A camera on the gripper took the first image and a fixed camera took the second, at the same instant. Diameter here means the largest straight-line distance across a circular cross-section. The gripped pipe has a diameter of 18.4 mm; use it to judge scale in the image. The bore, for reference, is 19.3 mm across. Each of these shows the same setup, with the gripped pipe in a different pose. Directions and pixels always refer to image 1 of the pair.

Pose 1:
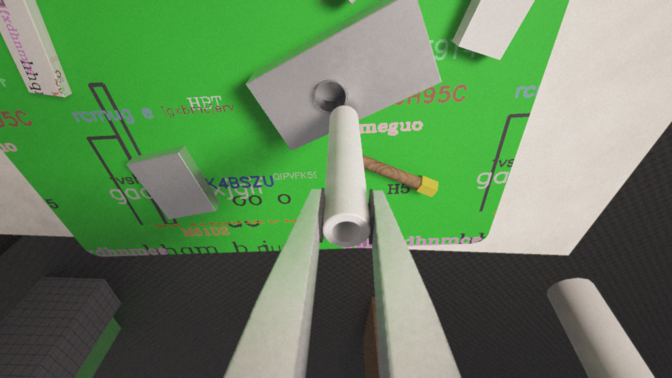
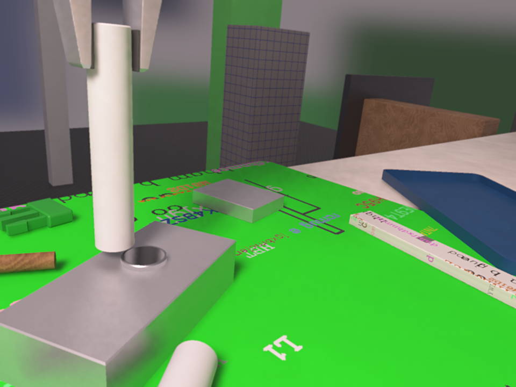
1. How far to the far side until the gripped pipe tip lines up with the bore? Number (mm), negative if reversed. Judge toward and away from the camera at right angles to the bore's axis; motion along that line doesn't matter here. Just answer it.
-13.2

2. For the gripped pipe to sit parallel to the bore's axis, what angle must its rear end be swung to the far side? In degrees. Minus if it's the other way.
0

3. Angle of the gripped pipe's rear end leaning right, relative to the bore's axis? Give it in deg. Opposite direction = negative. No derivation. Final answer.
0
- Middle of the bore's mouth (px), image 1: (330, 97)

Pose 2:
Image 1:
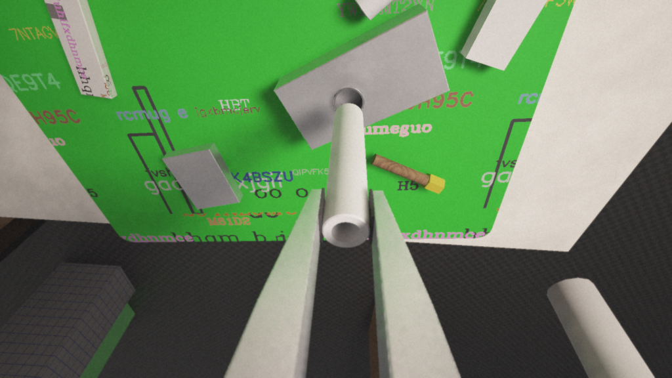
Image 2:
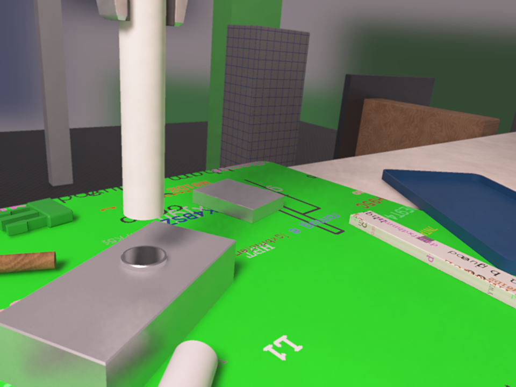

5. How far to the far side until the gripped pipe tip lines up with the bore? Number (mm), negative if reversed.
0.0

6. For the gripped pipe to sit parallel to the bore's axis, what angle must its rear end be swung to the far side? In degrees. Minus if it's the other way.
0

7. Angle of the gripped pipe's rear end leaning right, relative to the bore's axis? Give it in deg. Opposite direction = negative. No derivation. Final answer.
0
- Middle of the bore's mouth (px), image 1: (348, 102)

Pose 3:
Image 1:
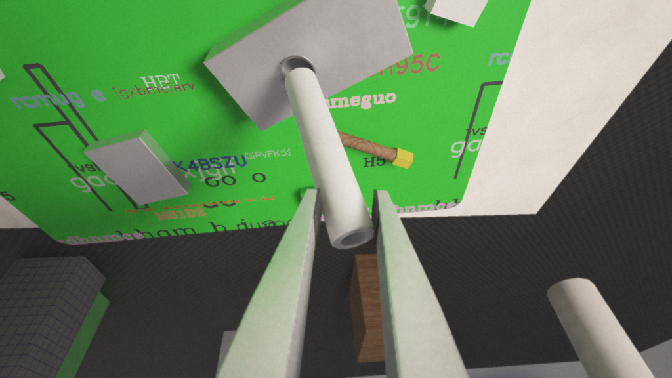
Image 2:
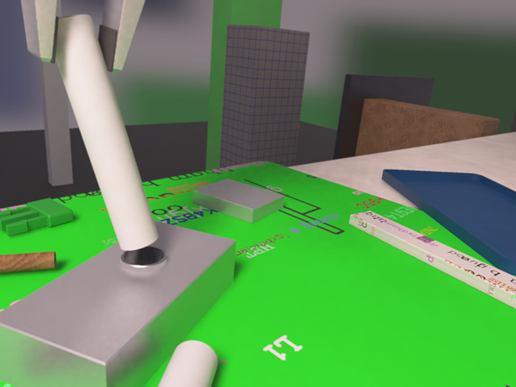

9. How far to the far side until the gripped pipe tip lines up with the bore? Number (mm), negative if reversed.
-0.8

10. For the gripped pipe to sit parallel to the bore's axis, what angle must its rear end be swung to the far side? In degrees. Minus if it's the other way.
-10

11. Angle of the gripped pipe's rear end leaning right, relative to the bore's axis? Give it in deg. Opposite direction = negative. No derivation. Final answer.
13
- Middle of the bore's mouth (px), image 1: (297, 74)
